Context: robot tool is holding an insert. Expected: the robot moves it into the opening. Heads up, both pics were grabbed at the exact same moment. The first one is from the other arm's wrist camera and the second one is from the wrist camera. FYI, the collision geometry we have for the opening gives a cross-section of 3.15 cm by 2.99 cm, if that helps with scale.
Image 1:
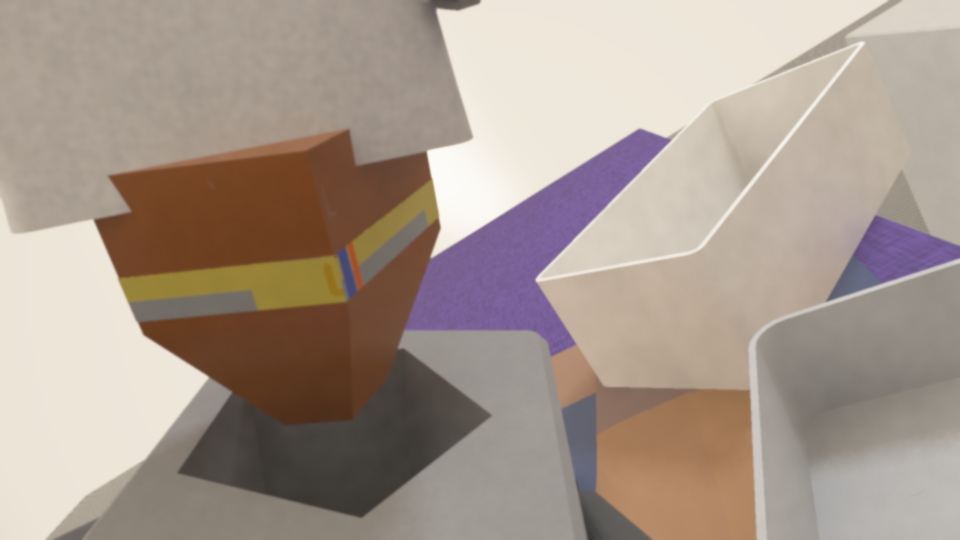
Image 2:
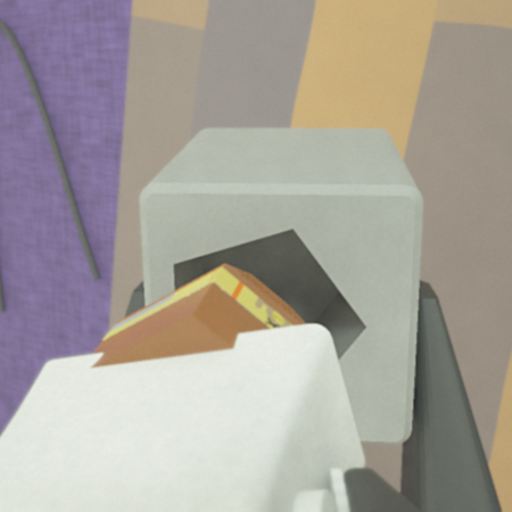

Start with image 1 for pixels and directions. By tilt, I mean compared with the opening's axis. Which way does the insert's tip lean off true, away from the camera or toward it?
Away

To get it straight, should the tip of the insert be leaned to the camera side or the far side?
Lean it 2.8° to the camera side.

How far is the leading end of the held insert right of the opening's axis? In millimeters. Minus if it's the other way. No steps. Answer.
-1

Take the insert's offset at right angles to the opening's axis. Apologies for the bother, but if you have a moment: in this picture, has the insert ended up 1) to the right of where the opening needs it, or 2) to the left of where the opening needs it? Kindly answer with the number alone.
2

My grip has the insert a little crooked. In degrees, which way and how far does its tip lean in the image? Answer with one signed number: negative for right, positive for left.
-8.9°

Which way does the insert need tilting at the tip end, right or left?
Left

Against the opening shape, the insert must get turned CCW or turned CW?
CW

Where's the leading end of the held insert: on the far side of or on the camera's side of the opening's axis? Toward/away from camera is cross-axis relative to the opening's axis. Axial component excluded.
Far side

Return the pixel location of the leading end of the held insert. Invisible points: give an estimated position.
(331, 393)

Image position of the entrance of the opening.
(339, 415)

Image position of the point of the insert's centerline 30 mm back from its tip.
(252, 127)

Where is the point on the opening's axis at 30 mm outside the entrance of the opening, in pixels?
(313, 135)

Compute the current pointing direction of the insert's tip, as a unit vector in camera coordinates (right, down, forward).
[0.14, 0.89, 0.44]

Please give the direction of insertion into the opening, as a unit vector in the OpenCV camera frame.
[0.00, 0.93, 0.36]

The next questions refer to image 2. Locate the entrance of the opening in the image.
(260, 324)

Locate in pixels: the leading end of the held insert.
(250, 311)

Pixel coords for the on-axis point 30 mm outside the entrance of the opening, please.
(239, 429)

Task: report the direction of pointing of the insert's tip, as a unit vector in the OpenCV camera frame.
[0.22, -0.35, 0.91]

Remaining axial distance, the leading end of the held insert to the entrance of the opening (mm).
1 mm

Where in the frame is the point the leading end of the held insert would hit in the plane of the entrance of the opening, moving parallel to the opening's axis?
(251, 308)

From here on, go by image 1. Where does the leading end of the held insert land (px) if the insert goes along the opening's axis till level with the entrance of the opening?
(332, 402)

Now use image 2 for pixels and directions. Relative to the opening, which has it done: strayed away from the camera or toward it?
toward

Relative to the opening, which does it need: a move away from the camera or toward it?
away
